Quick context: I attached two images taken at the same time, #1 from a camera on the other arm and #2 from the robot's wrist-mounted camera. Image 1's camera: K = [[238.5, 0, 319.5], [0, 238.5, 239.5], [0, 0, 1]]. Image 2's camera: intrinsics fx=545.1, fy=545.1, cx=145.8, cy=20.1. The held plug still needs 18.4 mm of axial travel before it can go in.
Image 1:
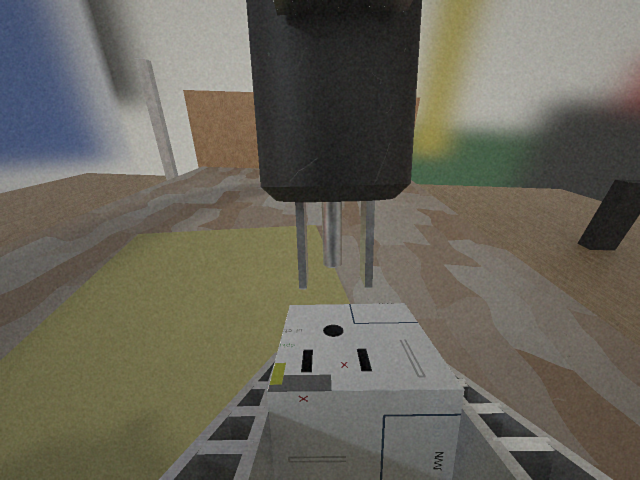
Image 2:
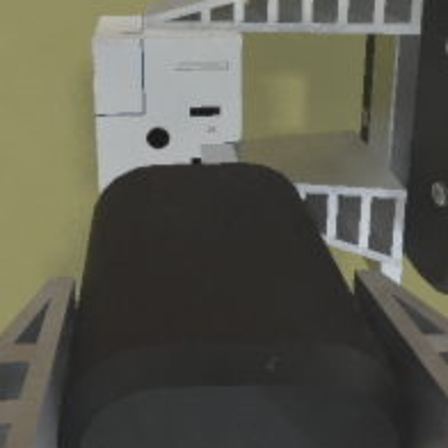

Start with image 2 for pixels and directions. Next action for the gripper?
It's lined up and straight, so slide it straight in.
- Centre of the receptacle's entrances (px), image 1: (334, 344)
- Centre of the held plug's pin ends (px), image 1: (333, 274)
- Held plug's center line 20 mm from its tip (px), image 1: (332, 183)
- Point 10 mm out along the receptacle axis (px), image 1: (334, 307)
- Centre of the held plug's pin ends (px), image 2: (189, 176)
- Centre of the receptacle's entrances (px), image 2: (183, 137)
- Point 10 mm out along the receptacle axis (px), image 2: (186, 157)
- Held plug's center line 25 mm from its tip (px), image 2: (202, 256)
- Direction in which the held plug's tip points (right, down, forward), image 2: [0.00, -0.21, 0.98]
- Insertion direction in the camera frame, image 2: [0.00, -0.21, 0.98]
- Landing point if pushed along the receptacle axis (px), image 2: (183, 137)
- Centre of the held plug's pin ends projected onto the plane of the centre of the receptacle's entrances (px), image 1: (334, 344)
